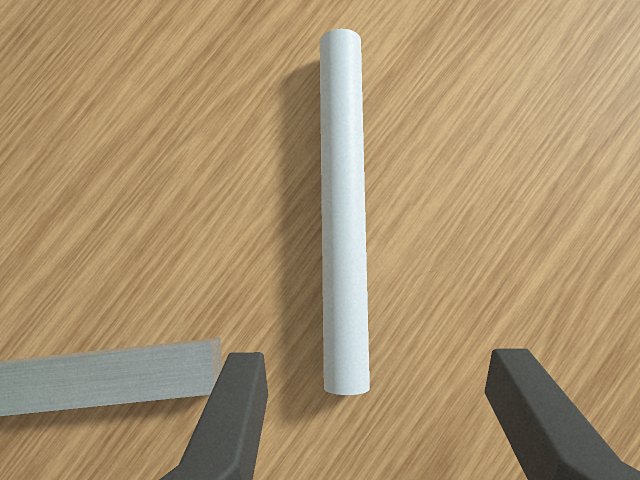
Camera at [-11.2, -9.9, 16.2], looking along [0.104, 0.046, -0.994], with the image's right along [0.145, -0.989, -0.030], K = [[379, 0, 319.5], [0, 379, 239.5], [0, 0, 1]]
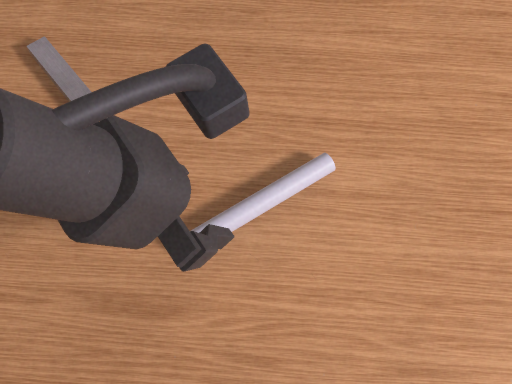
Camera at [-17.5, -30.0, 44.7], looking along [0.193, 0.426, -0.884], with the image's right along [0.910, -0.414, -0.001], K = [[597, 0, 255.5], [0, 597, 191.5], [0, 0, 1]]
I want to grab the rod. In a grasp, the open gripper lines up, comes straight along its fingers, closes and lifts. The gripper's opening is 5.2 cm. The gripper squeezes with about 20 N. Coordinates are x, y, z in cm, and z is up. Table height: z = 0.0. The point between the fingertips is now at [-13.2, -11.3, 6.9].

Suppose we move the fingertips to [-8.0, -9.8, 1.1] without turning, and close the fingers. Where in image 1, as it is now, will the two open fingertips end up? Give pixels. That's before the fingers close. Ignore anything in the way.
[276, 203] and [404, 199]

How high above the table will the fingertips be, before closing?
1.1 cm

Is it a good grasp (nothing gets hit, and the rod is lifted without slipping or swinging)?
Yes
